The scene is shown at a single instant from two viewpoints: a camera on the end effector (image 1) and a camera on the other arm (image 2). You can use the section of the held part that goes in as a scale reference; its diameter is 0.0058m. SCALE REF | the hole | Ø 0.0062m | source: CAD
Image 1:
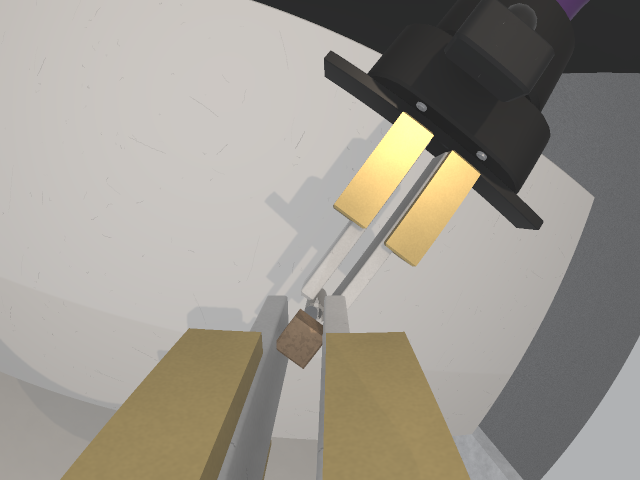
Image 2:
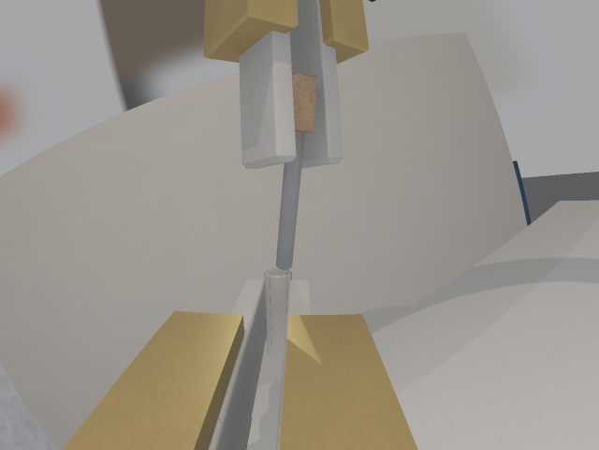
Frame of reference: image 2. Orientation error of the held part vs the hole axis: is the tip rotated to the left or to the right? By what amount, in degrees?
Left, 5.0 deg

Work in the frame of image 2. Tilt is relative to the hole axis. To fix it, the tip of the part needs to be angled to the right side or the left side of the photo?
It needs to be angled to the right side.

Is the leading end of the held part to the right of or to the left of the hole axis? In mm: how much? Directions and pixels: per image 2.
Right, 2.1 mm

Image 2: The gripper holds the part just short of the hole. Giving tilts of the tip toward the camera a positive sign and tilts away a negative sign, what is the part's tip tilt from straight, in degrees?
-8.1°
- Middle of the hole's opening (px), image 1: [315, 313]
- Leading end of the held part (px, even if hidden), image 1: [311, 312]
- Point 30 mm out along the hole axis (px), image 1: [311, 337]
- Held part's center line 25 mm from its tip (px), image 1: [307, 320]
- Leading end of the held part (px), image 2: [283, 266]
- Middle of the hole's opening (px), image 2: [278, 272]
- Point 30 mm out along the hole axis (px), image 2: [277, 187]
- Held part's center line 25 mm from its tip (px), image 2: [290, 197]
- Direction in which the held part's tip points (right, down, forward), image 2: [-0.10, 0.95, 0.29]
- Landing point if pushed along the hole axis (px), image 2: [283, 272]
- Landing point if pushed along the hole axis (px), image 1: [311, 310]
